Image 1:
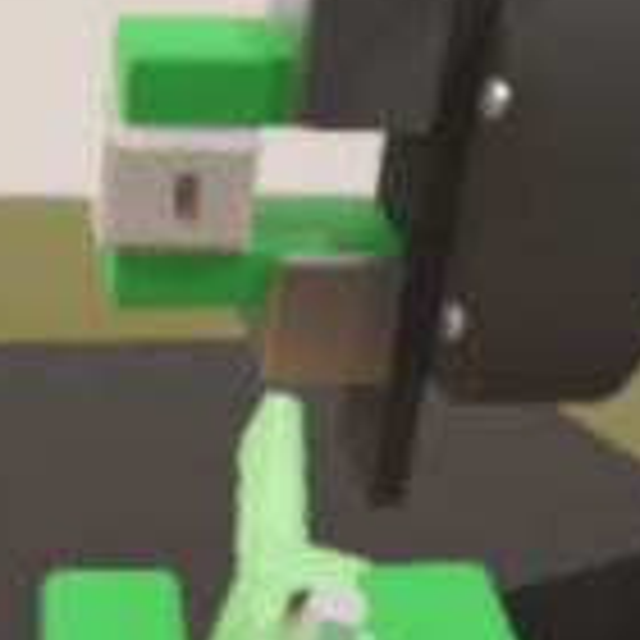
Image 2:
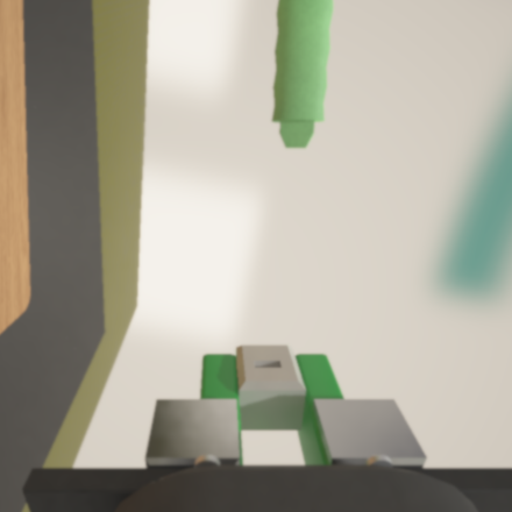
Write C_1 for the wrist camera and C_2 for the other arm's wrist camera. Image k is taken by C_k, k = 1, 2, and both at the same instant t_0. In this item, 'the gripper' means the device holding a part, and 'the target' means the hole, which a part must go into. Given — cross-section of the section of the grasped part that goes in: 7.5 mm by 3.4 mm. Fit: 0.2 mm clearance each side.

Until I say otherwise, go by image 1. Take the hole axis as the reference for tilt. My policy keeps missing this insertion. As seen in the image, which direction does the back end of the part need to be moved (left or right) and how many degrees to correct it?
Right, 7 degrees
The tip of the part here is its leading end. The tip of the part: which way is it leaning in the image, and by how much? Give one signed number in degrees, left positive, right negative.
-7°
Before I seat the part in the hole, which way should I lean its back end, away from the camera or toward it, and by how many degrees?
Away from the camera, by 3 degrees.
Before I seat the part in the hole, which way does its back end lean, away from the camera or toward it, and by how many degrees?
Toward the camera, by 3 degrees.
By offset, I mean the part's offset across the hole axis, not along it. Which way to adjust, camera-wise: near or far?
Far.
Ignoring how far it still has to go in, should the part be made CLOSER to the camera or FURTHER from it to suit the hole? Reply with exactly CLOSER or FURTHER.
FURTHER
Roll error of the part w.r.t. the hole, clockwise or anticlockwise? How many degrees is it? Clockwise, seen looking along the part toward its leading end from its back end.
13 degrees clockwise
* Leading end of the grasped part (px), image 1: (271, 413)
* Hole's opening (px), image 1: (187, 199)
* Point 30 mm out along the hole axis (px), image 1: (209, 300)
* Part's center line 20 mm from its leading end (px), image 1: (271, 524)
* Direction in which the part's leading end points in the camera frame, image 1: [0.13, -0.47, 0.87]
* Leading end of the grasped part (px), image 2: (295, 147)
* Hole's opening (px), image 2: (267, 364)
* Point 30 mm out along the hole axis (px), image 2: (273, 268)
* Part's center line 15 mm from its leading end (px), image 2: (300, 73)
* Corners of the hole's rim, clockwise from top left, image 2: (253, 360), (279, 360), (281, 367), (254, 367)
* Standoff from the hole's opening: 60.1 mm
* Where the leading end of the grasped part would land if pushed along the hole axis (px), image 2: (279, 370)
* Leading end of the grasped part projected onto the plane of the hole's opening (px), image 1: (211, 180)
